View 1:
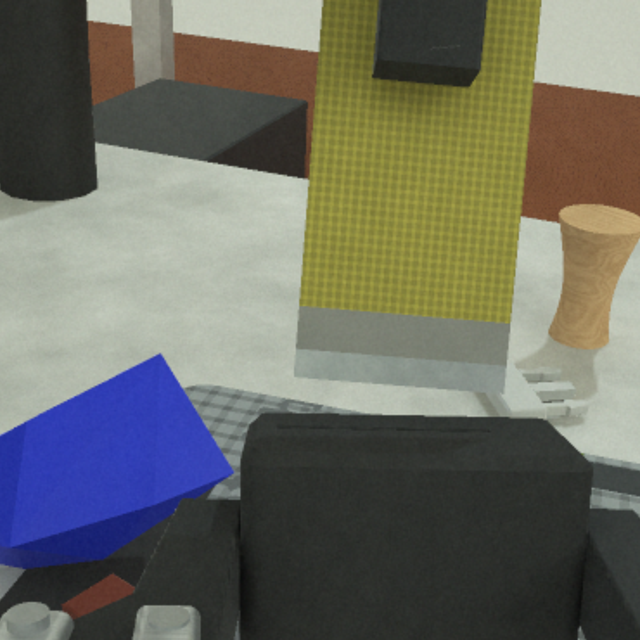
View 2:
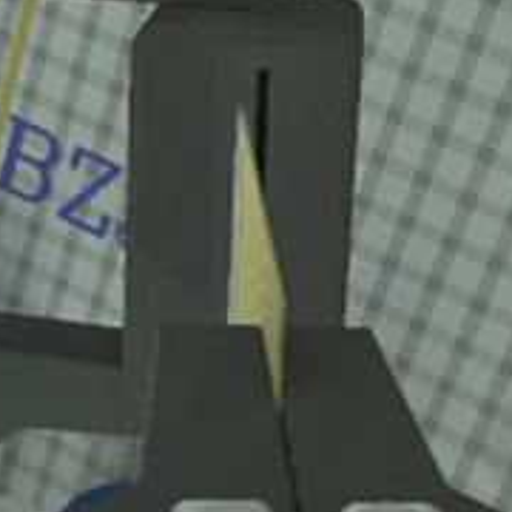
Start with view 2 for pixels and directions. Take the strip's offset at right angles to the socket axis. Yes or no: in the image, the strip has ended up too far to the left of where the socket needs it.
Yes

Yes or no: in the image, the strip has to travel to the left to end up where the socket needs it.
No

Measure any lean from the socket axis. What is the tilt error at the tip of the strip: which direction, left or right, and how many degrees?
Left, 9°

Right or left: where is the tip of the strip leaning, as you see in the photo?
left

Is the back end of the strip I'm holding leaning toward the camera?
No.

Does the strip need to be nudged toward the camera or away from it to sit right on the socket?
Toward it
